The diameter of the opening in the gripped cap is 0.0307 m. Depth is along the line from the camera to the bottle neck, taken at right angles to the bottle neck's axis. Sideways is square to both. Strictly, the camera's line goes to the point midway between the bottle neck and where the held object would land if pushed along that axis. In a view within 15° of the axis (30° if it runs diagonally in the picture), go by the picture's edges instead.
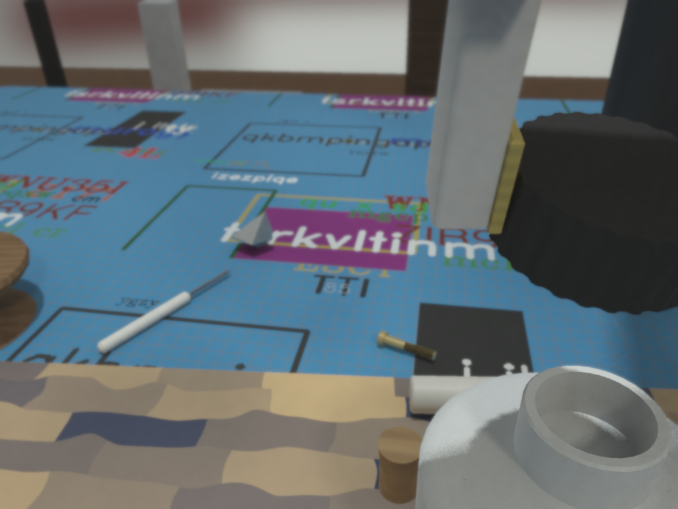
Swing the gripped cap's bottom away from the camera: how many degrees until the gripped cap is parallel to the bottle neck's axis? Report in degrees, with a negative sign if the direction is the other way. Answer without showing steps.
-8

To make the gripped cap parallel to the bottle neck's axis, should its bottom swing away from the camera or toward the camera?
toward
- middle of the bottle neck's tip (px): (594, 411)
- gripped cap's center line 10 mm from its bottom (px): (611, 188)
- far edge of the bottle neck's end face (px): (603, 370)
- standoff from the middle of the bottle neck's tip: 44.7 mm
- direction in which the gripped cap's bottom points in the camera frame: [-0.07, 0.73, 0.68]

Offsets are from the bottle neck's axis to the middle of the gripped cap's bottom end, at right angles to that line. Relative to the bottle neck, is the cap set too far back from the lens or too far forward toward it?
Too far forward toward the lens, 8.4 mm.

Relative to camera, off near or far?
Near

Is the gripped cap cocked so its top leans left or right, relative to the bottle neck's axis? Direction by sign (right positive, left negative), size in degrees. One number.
+10

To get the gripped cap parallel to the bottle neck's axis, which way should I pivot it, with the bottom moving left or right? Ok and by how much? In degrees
right, 10°
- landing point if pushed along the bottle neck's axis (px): (543, 422)
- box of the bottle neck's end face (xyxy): [525, 365, 668, 467]
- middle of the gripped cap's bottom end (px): (588, 236)
